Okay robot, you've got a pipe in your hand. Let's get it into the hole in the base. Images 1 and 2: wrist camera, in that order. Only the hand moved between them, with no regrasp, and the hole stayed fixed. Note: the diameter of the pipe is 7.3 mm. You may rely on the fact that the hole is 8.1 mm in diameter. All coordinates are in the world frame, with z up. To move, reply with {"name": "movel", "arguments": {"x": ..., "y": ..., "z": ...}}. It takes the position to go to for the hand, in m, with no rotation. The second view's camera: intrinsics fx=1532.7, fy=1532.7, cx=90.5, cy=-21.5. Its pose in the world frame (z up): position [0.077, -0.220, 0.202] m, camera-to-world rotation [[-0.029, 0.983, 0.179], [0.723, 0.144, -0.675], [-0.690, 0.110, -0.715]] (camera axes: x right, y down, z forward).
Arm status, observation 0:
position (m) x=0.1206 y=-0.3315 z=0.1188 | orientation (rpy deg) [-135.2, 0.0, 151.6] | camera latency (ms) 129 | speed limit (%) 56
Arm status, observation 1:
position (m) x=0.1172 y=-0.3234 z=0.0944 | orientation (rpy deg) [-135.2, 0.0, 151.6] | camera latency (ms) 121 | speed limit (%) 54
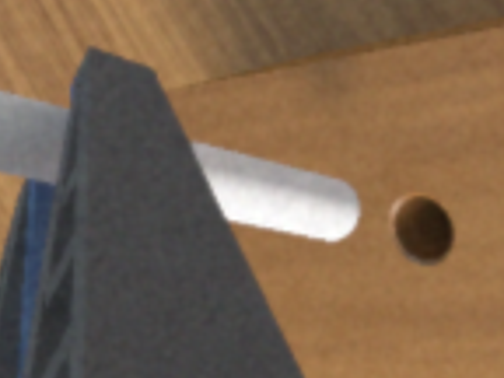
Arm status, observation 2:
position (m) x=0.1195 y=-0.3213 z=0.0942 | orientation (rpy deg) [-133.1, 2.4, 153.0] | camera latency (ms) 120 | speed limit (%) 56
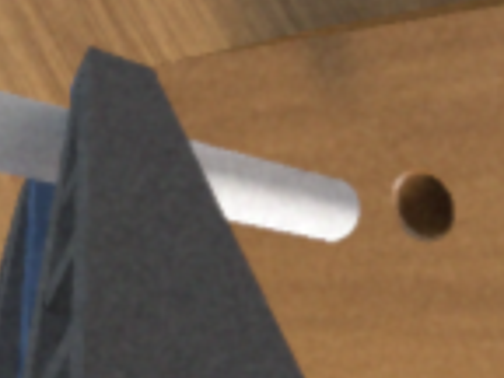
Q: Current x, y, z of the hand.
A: x=0.1195 y=-0.3213 z=0.0942
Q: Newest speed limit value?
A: 56%
